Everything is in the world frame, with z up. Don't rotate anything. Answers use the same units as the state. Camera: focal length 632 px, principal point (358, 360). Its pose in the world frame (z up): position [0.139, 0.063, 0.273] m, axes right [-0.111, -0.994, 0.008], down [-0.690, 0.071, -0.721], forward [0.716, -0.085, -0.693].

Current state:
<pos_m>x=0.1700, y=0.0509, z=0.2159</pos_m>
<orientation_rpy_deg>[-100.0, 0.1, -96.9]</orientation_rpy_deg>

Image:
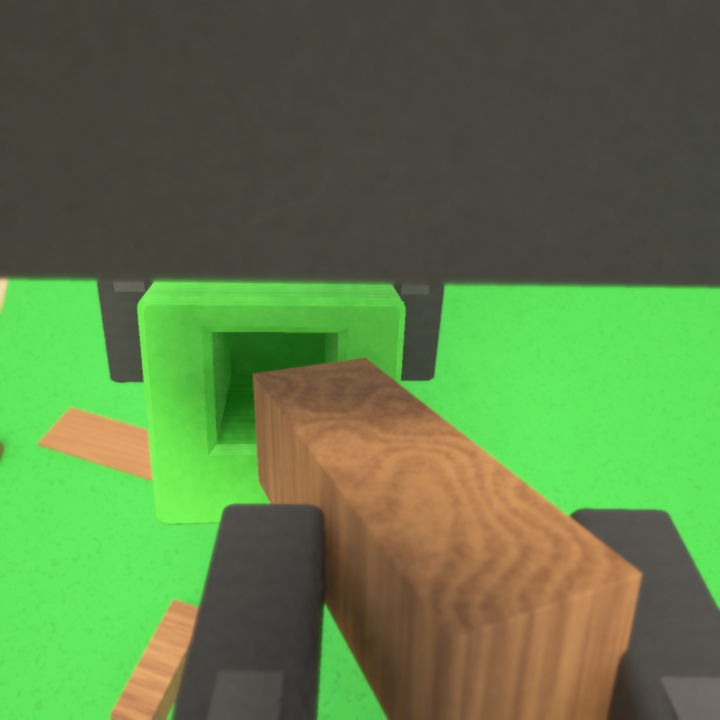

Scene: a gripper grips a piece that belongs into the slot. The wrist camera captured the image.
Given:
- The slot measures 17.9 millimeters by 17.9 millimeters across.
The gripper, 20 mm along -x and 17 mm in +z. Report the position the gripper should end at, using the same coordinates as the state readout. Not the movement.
x=0.1500, y=0.0509, z=0.2329
